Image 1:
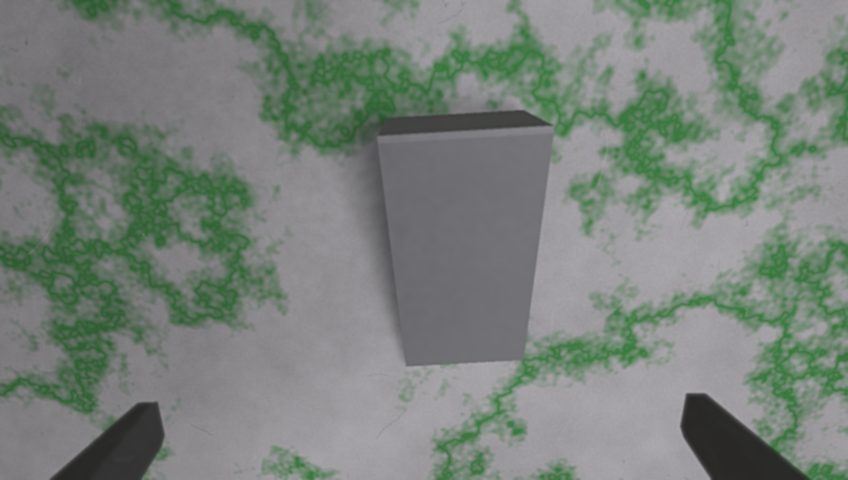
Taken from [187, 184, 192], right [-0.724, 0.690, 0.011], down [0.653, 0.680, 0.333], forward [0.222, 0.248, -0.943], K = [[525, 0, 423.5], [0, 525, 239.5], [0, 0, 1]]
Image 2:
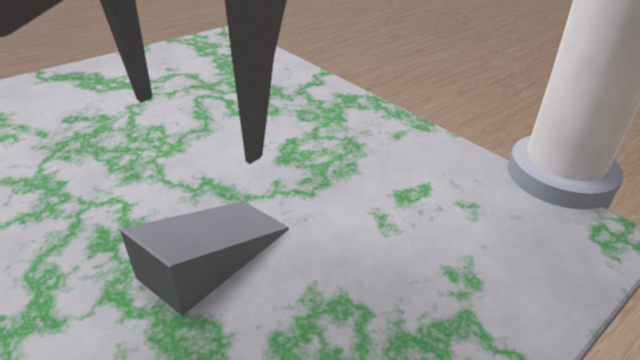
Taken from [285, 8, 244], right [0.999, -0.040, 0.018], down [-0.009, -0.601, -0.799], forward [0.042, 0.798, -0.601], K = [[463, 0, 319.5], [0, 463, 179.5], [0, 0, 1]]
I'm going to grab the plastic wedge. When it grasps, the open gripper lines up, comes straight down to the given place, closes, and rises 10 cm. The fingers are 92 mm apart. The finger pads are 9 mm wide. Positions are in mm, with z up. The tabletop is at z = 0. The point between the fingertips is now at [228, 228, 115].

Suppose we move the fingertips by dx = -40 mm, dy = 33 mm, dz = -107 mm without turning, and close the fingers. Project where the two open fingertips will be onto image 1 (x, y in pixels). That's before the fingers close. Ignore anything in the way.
[435, 218] and [685, 215]

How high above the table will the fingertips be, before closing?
8 mm

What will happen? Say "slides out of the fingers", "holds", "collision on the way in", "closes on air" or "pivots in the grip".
collision on the way in
